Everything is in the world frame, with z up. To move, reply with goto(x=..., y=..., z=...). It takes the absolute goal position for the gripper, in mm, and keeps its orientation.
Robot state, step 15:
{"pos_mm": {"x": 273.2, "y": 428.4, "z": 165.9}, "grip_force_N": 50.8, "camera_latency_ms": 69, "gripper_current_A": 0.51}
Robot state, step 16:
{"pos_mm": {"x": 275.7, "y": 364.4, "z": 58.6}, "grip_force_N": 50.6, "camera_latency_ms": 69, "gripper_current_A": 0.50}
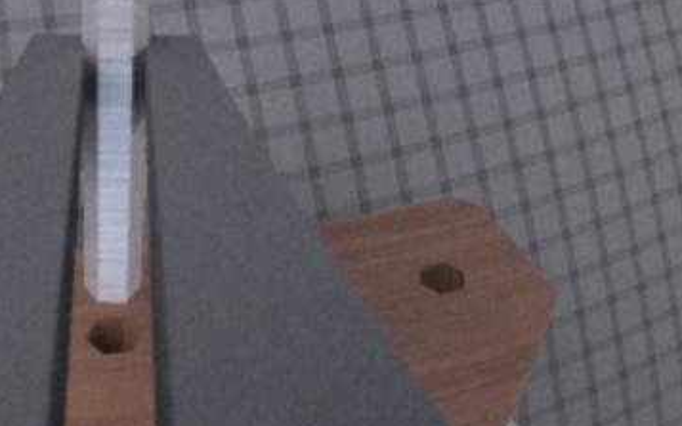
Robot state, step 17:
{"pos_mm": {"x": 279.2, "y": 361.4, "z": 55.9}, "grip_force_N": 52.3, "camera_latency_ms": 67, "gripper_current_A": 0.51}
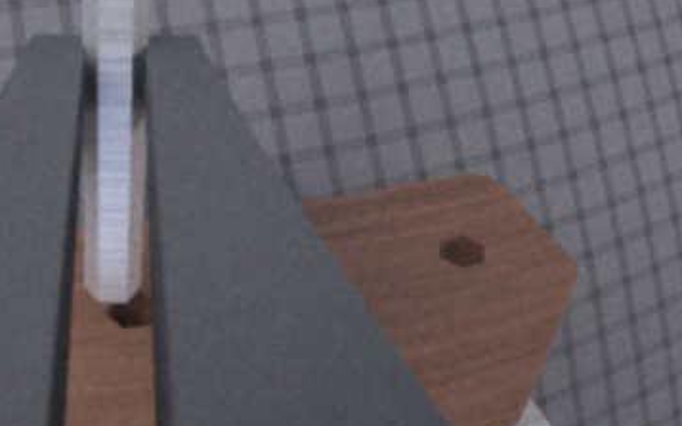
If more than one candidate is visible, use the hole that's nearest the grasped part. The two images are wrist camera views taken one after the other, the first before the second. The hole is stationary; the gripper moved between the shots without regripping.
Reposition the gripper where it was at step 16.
goto(x=275.7, y=364.4, z=58.6)
